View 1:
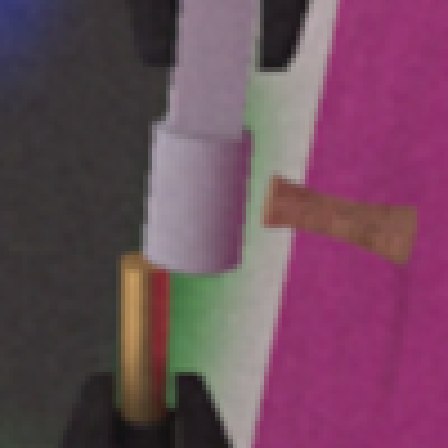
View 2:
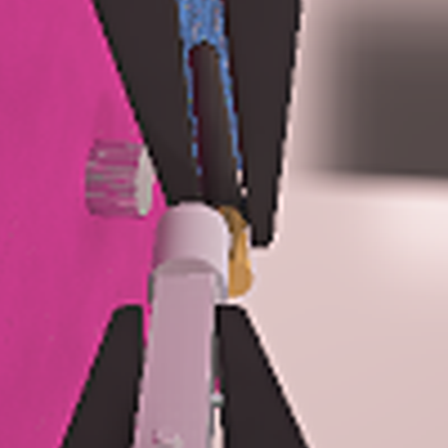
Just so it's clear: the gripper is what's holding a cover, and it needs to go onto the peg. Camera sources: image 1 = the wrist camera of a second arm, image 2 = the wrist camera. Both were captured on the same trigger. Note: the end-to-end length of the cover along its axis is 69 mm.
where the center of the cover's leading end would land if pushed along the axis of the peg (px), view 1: (192, 296)
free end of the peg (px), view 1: (145, 261)
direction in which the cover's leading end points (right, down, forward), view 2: [0.09, -0.28, 0.96]
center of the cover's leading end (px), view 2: (192, 235)
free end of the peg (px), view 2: (233, 279)
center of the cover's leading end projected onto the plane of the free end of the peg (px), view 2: (191, 222)
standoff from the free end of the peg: 5.0 mm
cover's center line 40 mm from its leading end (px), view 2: (178, 396)
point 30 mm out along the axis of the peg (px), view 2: (246, 379)
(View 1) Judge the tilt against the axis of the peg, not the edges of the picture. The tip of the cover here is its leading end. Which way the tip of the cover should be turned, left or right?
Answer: It should be turned to the right.
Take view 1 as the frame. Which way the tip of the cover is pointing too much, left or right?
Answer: It points too much to the left.
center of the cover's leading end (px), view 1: (192, 259)
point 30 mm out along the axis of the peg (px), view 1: (145, 43)
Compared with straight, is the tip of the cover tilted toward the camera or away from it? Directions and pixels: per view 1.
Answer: The tip is tilted 5° toward the camera.
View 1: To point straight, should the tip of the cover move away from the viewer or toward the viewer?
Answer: away
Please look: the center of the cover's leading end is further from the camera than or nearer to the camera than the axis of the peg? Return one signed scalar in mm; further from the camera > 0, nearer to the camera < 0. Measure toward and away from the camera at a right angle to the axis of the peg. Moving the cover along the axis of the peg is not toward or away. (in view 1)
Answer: -10.7
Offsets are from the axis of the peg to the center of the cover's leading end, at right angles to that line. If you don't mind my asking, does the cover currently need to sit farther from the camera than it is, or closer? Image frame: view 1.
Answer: farther
